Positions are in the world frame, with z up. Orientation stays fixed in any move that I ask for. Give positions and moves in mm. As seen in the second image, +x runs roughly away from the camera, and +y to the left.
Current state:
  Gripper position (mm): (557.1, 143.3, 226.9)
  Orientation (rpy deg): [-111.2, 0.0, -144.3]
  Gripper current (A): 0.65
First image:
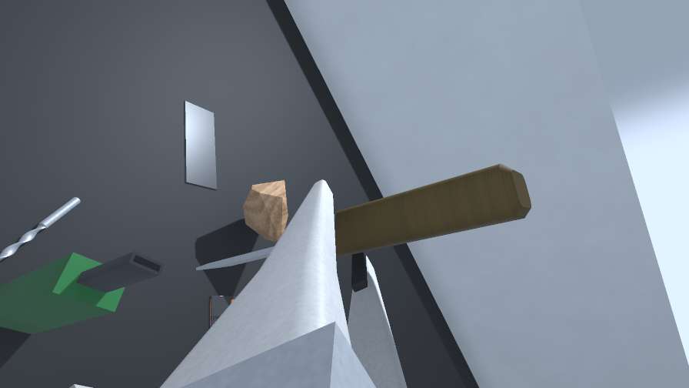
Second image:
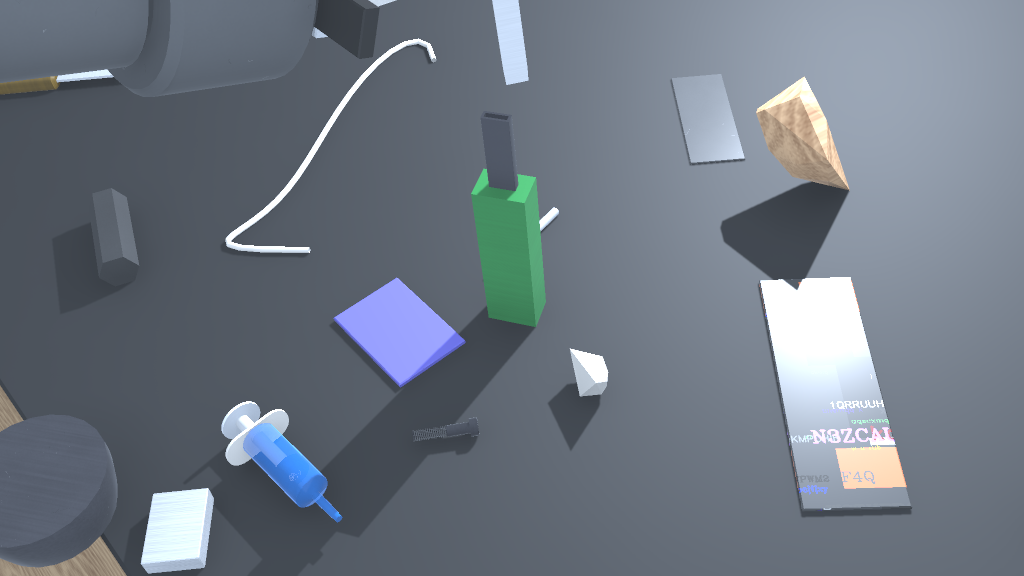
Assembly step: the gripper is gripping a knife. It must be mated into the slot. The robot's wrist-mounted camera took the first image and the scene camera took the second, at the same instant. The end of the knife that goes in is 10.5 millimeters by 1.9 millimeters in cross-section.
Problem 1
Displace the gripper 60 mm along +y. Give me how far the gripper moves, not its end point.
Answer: (0.0, 60.0, 0.0)
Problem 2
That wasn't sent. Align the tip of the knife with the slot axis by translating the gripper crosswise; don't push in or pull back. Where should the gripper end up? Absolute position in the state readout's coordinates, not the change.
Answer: (563.6, 154.2, 226.9)
